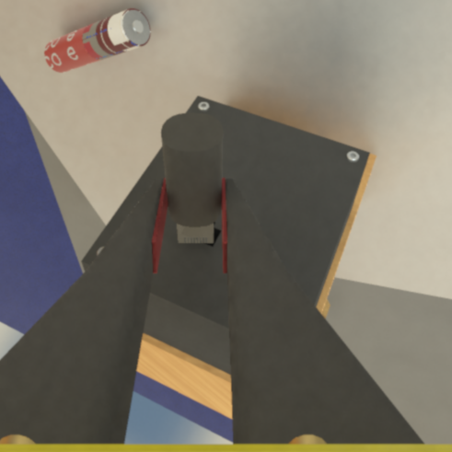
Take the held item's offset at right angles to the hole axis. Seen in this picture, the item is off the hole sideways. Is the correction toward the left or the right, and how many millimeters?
Toward the right, 1.8 mm

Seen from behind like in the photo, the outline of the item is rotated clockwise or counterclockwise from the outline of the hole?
counterclockwise

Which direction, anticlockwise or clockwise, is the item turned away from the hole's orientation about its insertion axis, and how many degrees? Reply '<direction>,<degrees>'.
anticlockwise,25

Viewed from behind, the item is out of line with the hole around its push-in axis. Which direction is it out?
Counterclockwise

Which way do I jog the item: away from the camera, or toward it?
away

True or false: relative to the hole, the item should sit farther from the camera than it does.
True
